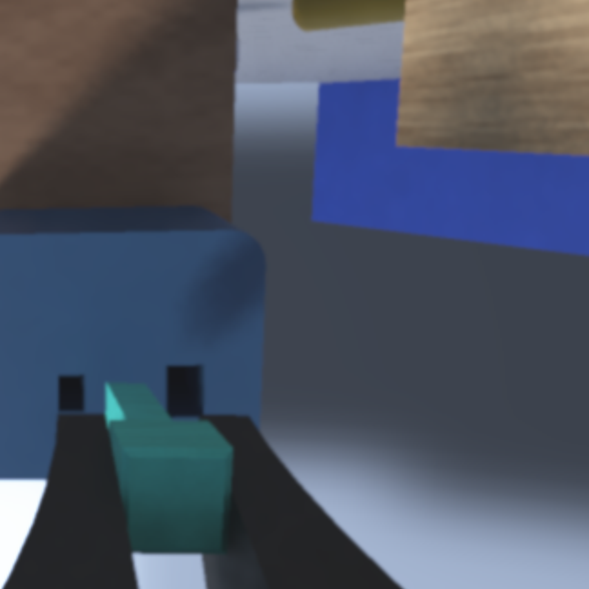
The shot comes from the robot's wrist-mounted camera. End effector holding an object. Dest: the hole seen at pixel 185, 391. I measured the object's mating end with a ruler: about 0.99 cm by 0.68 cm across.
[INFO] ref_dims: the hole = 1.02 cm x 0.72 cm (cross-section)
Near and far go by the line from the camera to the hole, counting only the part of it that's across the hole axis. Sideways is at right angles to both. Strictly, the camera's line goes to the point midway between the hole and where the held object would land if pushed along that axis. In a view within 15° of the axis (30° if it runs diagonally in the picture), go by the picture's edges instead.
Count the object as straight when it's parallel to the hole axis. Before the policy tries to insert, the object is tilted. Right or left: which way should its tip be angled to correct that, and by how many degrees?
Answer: Right, 3.6 degrees
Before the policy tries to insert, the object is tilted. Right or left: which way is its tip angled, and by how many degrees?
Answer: Left, 3.6 degrees
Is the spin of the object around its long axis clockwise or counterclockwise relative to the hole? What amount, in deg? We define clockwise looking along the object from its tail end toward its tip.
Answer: clockwise, 2.1 degrees
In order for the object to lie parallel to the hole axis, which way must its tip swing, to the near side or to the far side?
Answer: near side
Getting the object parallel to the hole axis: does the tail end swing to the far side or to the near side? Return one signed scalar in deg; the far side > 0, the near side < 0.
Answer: 3.4
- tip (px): [124, 410]
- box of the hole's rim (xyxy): [165, 364, 204, 417]
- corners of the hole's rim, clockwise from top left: [166, 365], [204, 364], [203, 417], [165, 417]
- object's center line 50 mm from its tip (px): [164, 482]
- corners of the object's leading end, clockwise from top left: [106, 382], [144, 383], [142, 437], [105, 436]
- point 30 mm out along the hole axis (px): [208, 438]
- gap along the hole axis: 9.7 mm
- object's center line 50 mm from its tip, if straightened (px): [150, 510]
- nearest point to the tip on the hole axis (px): [191, 405]
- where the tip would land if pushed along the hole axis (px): [121, 396]
